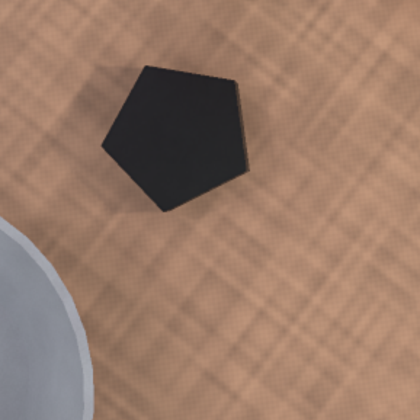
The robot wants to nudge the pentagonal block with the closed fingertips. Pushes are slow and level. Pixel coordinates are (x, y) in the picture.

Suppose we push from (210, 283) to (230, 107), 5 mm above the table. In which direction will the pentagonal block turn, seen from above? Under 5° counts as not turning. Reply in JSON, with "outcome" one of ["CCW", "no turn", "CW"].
{"outcome": "CCW"}

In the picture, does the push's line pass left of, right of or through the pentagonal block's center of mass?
Right of it

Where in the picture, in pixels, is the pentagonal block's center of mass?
(180, 135)

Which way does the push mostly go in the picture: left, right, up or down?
up
